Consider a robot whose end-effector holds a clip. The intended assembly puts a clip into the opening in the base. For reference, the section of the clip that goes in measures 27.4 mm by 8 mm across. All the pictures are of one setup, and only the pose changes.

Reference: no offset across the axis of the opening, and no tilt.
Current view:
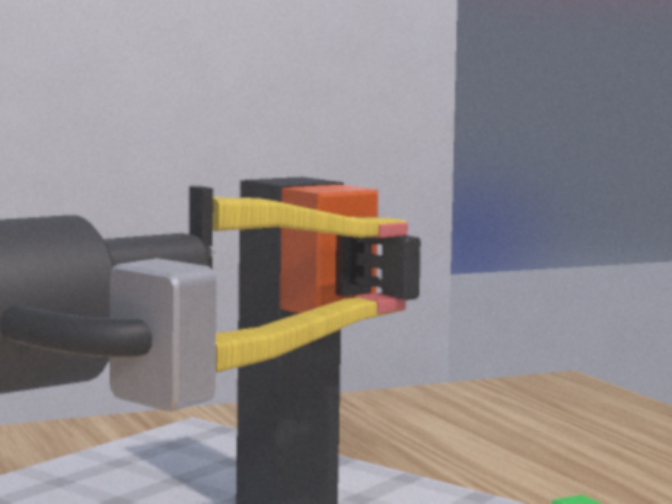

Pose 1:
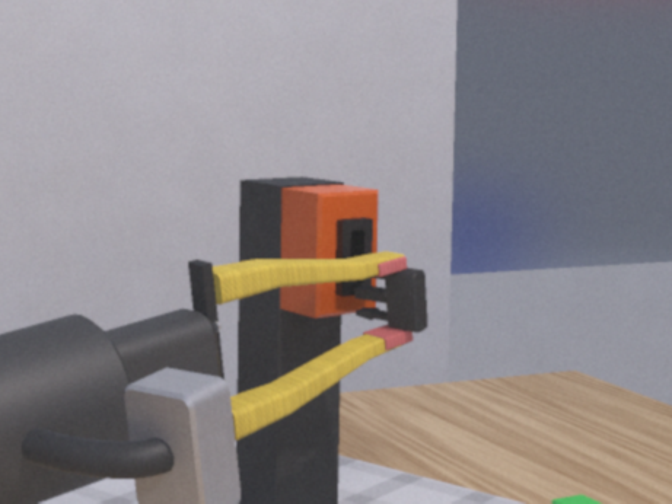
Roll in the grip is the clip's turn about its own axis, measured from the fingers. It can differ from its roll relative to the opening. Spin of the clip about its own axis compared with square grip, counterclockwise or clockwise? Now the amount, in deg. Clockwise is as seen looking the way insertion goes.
0°
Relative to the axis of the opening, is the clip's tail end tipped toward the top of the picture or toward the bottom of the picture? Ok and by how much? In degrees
3° up
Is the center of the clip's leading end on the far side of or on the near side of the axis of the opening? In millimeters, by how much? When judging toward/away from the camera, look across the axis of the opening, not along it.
4.3 mm to the far side
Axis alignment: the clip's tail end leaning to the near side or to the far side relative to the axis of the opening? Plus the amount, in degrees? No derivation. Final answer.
13° to the far side
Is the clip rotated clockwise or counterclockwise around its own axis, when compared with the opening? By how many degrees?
8° counterclockwise
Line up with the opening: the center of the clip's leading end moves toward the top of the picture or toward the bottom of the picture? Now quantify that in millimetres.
17.1 mm up
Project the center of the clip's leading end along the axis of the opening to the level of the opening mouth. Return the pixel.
(356, 290)

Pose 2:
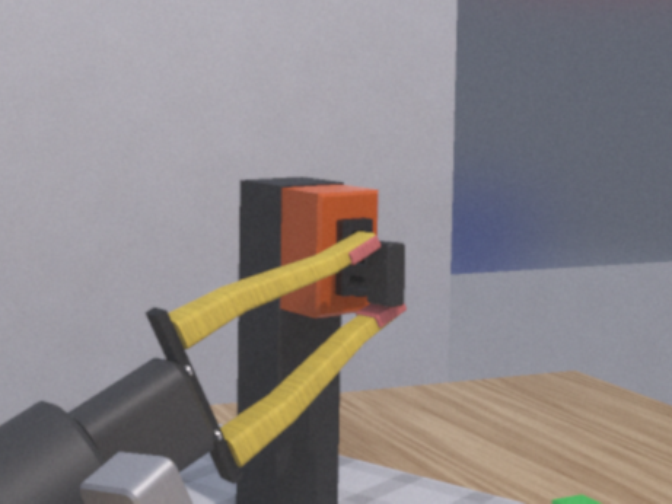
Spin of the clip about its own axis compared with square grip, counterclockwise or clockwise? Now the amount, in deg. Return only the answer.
28° clockwise
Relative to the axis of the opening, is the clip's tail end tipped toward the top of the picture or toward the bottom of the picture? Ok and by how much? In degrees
3° up
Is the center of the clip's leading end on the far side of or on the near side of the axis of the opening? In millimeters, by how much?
9.1 mm to the near side
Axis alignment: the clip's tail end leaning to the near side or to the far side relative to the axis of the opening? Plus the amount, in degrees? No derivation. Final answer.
6° to the near side
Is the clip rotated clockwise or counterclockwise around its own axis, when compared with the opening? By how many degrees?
3° clockwise
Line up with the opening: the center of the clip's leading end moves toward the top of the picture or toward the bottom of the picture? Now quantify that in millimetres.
6.3 mm up
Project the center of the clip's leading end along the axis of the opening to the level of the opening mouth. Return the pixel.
(342, 266)

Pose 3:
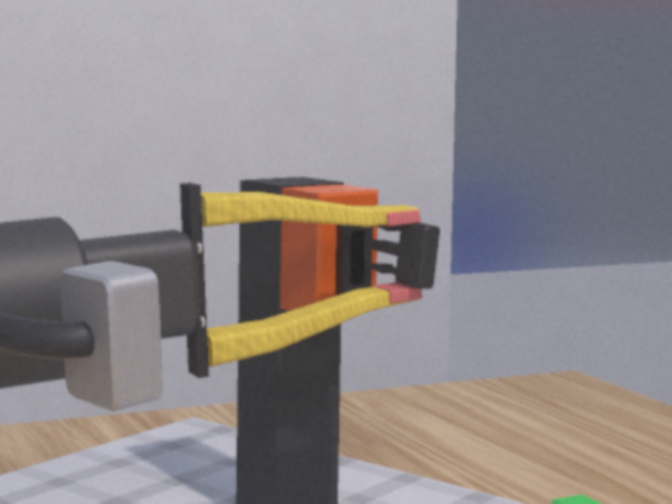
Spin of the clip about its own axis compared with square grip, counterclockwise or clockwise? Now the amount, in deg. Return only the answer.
8° clockwise
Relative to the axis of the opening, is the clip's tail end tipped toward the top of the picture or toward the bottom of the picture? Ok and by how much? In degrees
2° down
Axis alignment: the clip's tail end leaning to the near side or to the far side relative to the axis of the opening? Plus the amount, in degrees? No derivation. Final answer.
1° to the far side
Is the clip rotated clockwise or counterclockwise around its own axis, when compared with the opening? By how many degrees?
5° clockwise
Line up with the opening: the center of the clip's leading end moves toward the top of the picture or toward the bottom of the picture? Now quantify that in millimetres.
8.6 mm down
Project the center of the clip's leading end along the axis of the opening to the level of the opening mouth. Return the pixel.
(359, 240)

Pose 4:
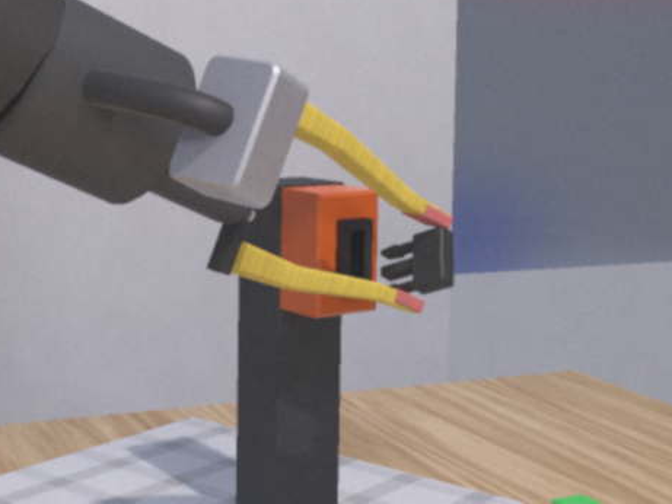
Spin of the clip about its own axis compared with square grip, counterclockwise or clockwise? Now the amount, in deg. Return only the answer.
4° clockwise
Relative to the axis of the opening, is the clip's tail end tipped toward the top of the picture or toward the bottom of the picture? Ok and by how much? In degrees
24° up
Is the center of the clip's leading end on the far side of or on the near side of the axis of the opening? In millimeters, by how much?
6.0 mm to the far side
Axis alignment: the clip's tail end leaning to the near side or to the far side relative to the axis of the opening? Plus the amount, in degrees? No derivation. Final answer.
11° to the far side
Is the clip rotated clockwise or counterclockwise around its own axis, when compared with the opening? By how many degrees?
25° clockwise
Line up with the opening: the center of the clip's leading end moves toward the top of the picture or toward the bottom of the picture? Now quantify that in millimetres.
5.7 mm up
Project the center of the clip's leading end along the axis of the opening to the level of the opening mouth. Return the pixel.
(363, 269)

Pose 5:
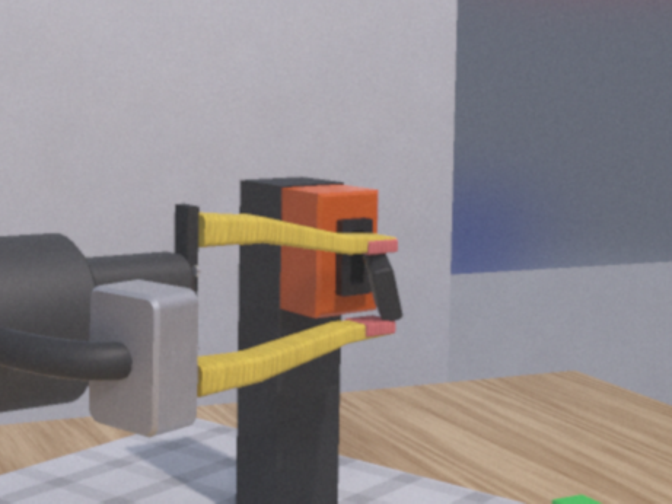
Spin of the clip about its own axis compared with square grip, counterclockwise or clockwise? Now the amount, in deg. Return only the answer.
17° counterclockwise
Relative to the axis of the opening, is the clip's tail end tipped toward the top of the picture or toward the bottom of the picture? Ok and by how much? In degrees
27° down
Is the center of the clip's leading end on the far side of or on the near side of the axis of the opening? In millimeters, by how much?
1.4 mm to the near side
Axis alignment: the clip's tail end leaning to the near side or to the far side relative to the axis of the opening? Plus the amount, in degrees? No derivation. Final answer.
21° to the near side
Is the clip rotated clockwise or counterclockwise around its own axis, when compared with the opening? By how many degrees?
22° counterclockwise
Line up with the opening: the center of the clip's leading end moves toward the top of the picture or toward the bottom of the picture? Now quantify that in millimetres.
2.1 mm down
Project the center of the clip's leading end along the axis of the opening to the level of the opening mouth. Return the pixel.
(356, 253)
